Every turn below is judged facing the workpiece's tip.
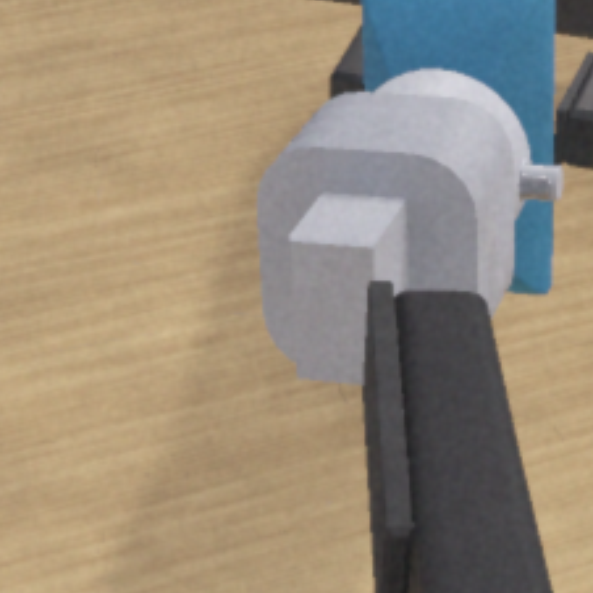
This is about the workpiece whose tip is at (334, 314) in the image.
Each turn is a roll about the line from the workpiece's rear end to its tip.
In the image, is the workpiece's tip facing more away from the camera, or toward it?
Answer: toward

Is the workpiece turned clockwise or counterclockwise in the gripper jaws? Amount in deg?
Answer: counterclockwise, 6°
